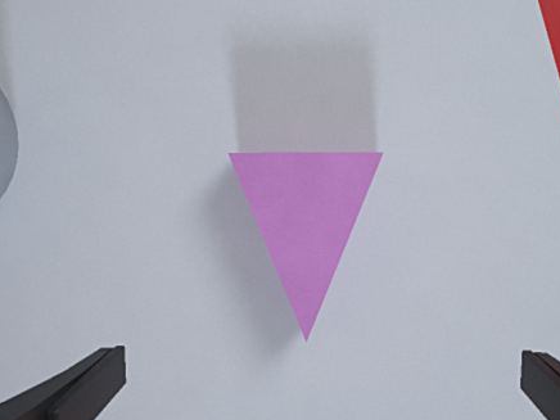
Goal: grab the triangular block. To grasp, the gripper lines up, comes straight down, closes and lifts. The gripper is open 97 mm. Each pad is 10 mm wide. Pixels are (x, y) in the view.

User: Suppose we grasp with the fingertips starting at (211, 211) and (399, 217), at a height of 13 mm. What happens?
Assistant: It's held firmly, and lifts cleanly.
